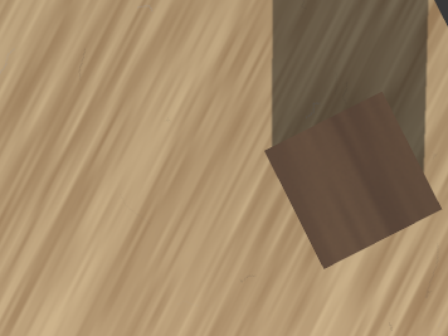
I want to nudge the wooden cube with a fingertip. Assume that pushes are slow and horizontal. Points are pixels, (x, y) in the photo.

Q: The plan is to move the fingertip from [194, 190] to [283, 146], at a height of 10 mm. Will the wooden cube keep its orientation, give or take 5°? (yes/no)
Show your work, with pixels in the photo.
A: In the photo, it goes mostly right.
The center of mass is at [349, 179].
The push's line passes above the center of mass.
Pushing right, above the center of mass, turns it clockwise.
Answer: no
